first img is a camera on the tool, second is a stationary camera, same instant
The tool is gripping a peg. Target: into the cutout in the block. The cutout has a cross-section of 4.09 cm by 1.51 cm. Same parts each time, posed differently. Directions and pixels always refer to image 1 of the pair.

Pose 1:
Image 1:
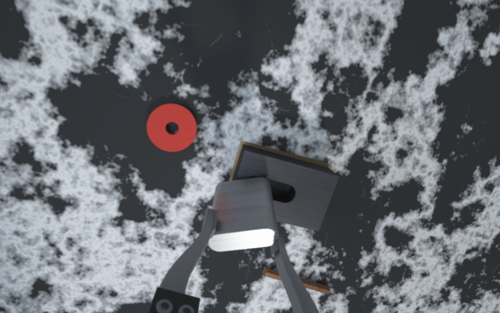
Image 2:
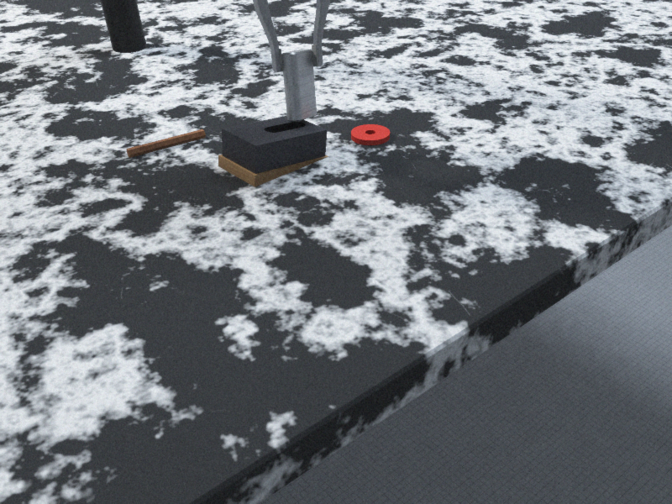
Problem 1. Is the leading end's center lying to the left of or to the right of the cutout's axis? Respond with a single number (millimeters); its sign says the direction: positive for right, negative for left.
-19

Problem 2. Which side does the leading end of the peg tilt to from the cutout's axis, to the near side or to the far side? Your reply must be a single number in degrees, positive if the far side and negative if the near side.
-10

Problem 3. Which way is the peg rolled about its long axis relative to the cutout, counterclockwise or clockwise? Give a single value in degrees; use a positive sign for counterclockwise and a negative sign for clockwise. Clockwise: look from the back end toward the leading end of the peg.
25

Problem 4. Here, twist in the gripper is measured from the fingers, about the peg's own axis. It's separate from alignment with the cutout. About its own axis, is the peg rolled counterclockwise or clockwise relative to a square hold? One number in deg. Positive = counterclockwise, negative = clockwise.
30

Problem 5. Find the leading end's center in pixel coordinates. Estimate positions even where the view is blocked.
(242, 187)

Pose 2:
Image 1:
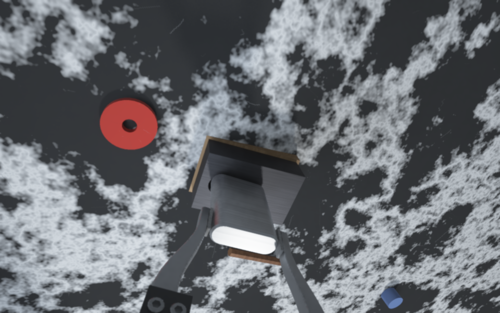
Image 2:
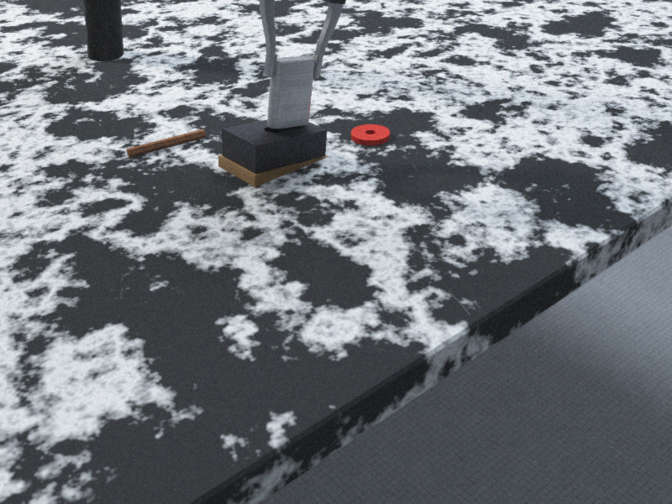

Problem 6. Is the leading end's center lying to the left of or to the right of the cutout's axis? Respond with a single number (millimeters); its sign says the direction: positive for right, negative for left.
2

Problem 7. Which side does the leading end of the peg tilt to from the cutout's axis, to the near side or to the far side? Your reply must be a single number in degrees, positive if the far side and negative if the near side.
2

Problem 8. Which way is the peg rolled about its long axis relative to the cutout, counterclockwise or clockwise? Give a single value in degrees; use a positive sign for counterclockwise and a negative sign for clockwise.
-2

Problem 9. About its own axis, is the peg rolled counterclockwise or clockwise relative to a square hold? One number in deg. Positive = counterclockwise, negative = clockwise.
0

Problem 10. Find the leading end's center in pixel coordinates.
(237, 187)

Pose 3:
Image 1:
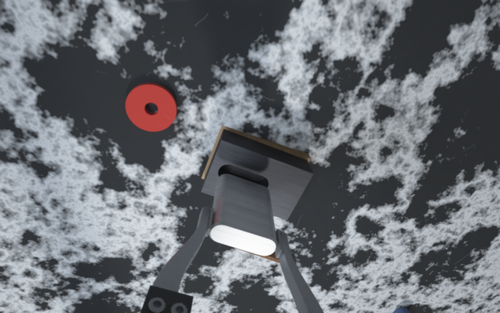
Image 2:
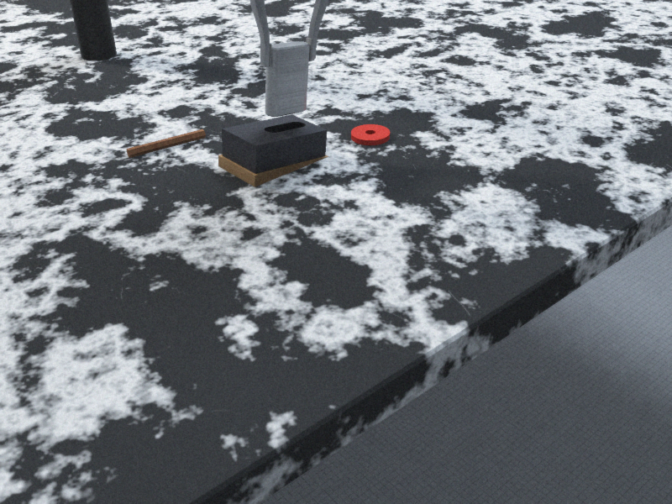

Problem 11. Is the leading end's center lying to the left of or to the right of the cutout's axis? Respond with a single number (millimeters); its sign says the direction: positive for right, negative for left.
0

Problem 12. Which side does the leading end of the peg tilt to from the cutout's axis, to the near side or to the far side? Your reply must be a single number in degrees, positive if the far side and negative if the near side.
0

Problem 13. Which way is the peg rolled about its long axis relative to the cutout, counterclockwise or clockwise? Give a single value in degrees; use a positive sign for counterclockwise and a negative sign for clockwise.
0

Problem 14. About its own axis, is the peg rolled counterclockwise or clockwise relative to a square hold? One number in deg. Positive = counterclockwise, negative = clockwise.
0

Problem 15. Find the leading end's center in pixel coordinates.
(243, 187)

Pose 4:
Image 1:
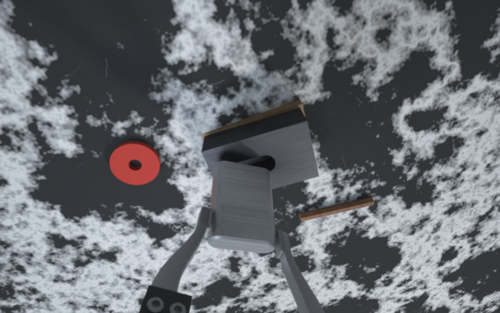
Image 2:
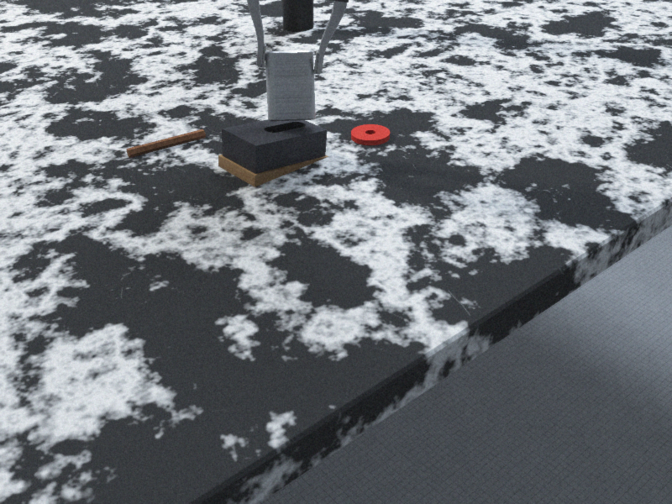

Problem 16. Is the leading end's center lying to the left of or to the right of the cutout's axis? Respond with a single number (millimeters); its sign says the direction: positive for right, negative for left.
-4

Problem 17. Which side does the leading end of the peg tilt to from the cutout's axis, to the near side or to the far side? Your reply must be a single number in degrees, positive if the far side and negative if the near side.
-17

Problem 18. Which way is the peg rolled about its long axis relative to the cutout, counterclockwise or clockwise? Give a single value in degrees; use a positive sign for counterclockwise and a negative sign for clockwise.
-33

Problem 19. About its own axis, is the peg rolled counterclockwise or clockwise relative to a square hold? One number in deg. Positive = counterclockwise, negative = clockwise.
4

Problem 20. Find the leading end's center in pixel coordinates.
(242, 169)

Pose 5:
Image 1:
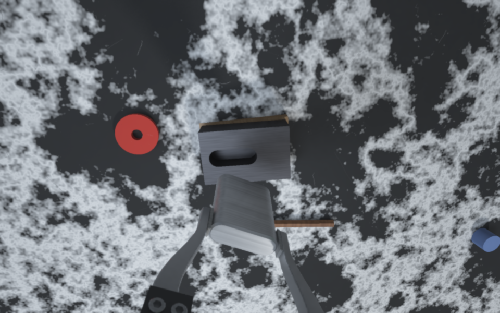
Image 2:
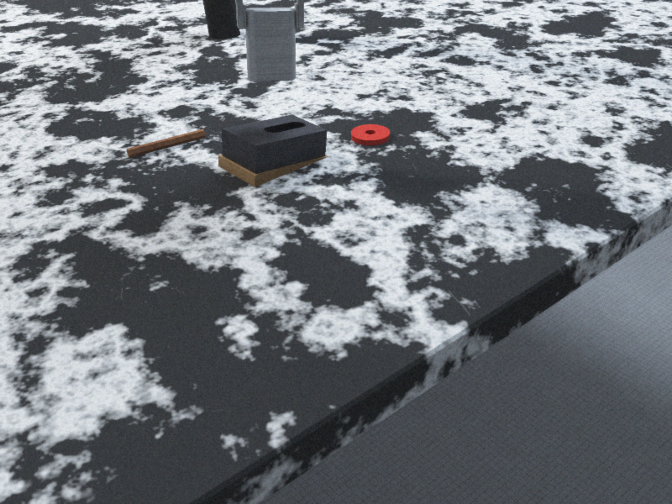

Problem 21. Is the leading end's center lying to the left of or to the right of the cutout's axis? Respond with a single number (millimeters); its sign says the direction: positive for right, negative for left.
10

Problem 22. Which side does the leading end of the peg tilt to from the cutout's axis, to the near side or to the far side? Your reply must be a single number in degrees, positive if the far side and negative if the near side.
-5

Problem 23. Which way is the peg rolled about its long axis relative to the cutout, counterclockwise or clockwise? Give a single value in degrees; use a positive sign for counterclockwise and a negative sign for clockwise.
-26

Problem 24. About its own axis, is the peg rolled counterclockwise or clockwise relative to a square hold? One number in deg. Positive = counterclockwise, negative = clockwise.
0

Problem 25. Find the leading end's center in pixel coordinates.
(243, 187)
